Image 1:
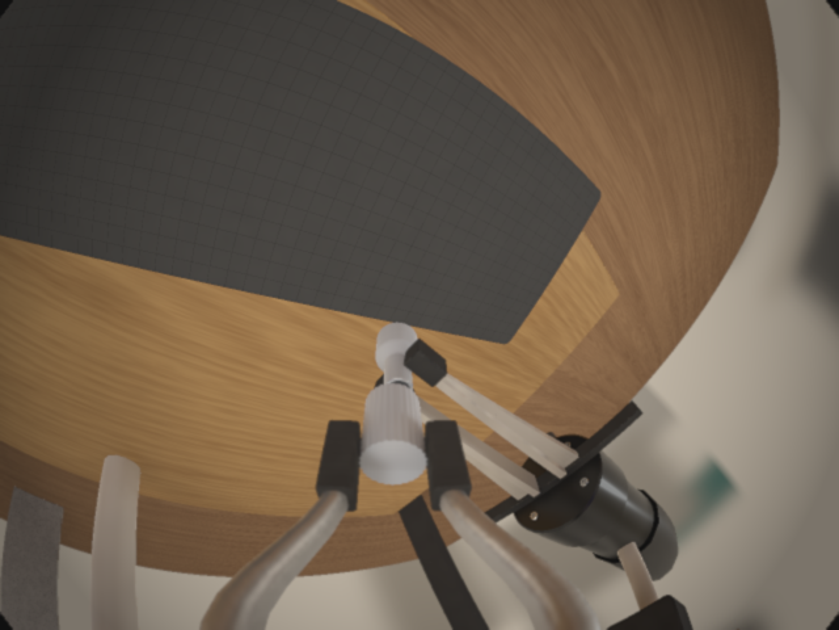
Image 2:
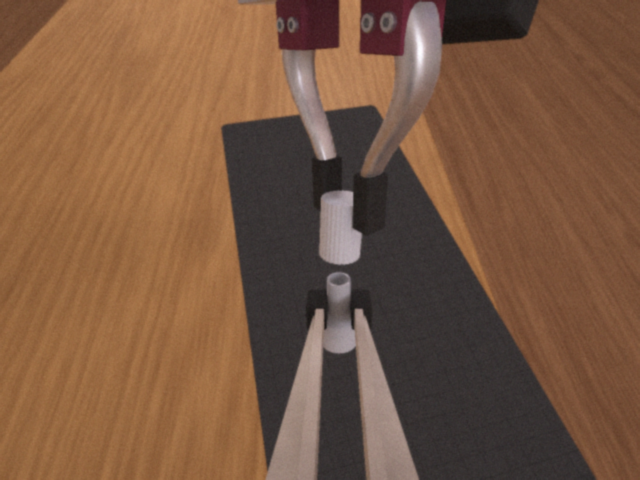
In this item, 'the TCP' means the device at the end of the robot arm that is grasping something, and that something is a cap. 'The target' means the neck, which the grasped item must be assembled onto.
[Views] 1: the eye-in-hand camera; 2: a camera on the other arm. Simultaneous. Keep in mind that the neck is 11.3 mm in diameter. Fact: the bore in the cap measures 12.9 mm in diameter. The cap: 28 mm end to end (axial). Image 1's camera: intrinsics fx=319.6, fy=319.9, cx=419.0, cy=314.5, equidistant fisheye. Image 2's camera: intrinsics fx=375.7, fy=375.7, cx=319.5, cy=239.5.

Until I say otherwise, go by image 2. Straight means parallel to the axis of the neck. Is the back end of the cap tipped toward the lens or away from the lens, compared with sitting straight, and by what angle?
Away from the lens, 2°

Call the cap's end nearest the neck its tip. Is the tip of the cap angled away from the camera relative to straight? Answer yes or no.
no

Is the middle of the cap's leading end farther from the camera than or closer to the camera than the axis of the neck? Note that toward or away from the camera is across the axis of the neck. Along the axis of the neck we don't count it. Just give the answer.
farther

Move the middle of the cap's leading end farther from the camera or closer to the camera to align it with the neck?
closer
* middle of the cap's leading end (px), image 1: (392, 405)
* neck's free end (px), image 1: (398, 390)
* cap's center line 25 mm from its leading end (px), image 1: (393, 457)
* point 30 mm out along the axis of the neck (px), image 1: (400, 449)
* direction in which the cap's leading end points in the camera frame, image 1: [-0.08, -0.35, 0.93]
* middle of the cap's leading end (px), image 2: (339, 253)
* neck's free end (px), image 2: (338, 279)
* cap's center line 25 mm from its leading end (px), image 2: (342, 204)
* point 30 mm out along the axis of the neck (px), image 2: (338, 222)
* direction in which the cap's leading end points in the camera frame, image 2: [-0.03, 0.88, 0.47]
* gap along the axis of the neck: 0.0119 m
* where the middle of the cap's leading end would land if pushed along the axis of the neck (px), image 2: (339, 274)
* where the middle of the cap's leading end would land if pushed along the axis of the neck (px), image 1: (392, 385)

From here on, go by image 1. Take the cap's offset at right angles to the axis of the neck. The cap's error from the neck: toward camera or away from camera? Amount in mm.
Toward camera, 2.5 mm.

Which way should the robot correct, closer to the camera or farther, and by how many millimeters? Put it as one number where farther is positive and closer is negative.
+2.5 mm
